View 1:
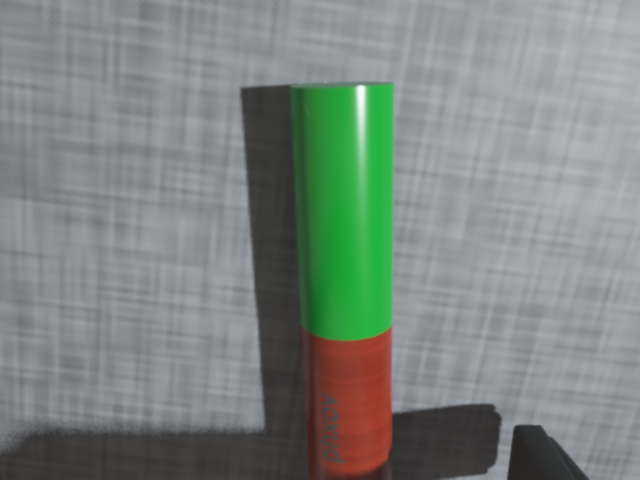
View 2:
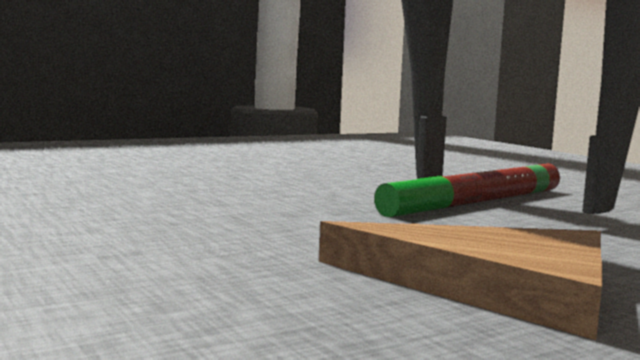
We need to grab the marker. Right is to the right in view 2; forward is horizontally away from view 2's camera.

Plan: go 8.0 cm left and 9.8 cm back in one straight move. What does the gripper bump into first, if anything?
The triangular block
